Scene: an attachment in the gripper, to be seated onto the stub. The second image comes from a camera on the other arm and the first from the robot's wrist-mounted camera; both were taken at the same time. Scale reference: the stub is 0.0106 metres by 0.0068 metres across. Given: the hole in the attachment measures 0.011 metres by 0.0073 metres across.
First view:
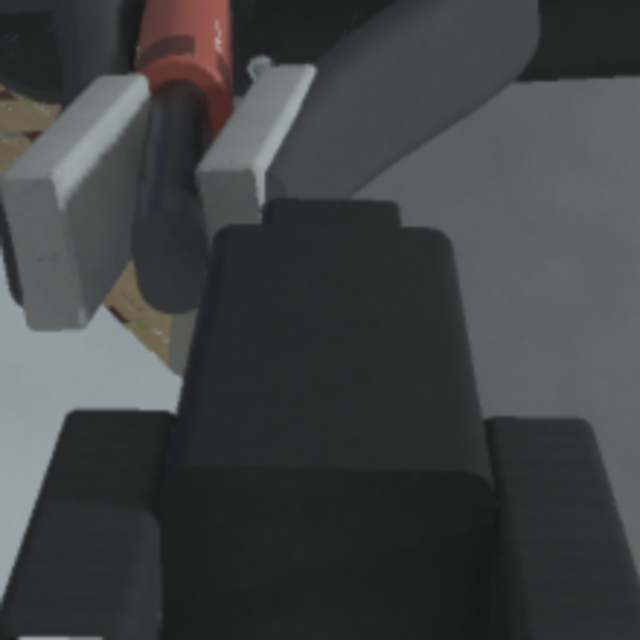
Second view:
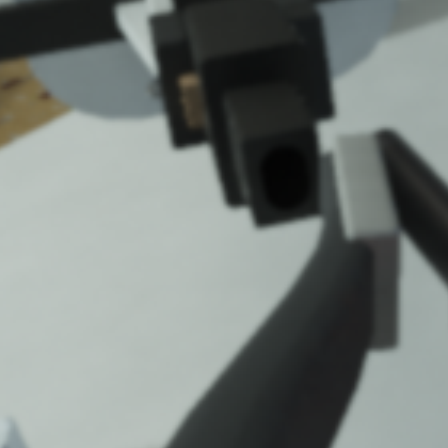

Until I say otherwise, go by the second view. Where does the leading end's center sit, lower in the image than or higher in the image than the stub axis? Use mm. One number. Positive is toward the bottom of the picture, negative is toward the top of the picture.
2.5
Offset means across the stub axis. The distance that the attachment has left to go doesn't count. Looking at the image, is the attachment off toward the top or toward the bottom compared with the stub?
It's off toward the bottom of the image.
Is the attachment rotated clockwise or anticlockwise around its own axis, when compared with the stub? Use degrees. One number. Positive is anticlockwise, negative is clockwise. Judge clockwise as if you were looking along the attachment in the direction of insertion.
-7
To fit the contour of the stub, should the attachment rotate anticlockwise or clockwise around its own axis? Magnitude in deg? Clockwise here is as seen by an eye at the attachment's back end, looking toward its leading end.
anticlockwise, 7 degrees
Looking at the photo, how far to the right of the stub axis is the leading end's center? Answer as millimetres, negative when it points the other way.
-14.2
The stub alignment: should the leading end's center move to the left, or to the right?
right
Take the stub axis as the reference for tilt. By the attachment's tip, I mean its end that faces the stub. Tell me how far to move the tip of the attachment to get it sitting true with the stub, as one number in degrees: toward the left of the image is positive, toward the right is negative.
-5°
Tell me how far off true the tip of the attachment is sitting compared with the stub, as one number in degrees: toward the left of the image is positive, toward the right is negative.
5°
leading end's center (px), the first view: (331, 278)
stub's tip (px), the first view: (171, 262)
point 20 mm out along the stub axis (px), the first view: (164, 363)
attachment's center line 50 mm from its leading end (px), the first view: (324, 630)
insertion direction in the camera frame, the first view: [-0.07, -0.36, 0.93]
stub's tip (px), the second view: (383, 160)
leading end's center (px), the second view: (285, 178)
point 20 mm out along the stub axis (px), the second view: (344, 115)
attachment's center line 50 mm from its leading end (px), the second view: (242, 73)
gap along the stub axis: 3.1 mm
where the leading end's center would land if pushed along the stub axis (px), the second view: (290, 186)
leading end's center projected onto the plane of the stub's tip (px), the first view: (329, 264)
